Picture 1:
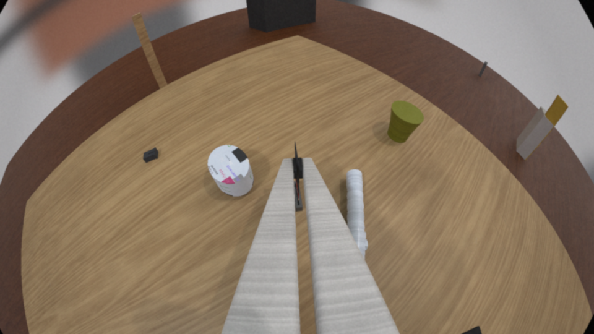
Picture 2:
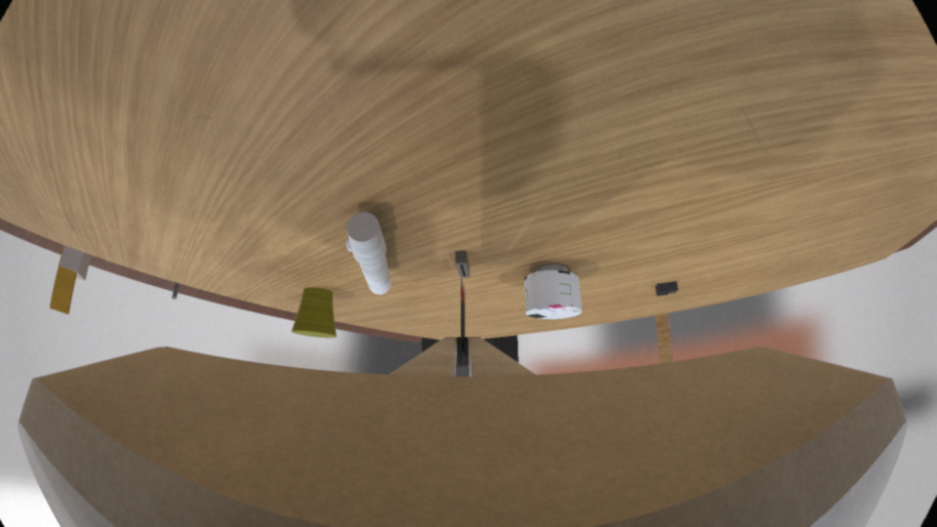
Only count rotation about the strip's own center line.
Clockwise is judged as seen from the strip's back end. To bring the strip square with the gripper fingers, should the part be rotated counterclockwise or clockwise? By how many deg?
5 degrees clockwise
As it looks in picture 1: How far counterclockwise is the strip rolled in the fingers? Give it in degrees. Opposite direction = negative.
5
